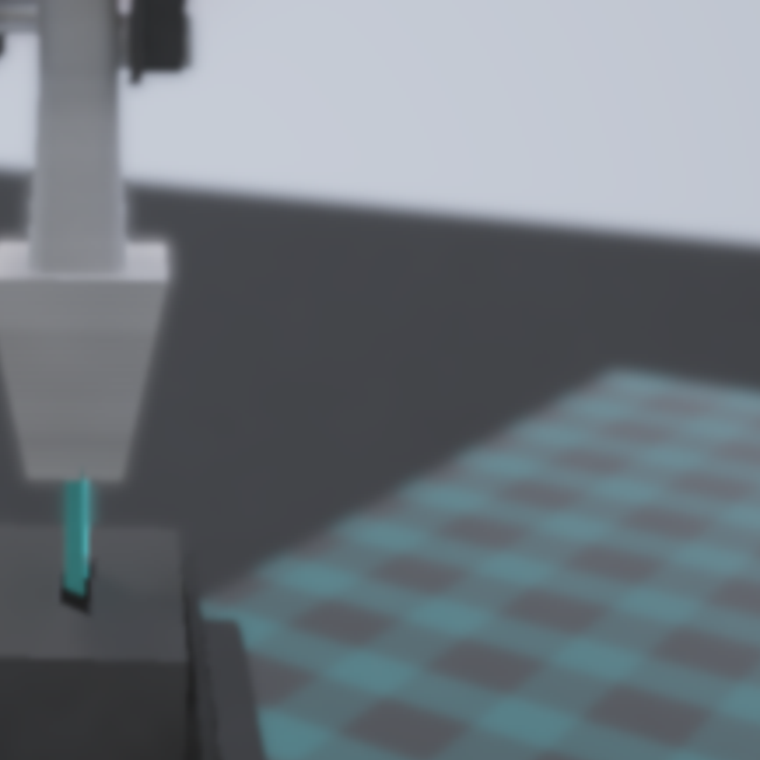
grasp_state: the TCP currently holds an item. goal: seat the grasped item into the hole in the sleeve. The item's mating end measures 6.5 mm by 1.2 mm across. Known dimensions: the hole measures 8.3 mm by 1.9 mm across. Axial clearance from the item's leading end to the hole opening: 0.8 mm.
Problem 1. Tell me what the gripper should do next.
It's lined up and straight, so push it straight in.
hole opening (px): (75, 585)
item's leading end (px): (76, 574)
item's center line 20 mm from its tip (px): (78, 264)
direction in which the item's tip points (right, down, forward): [-0.01, 0.97, 0.22]
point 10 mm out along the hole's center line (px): (77, 435)
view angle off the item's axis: 67°
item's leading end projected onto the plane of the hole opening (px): (75, 586)
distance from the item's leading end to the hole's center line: 0.1 mm
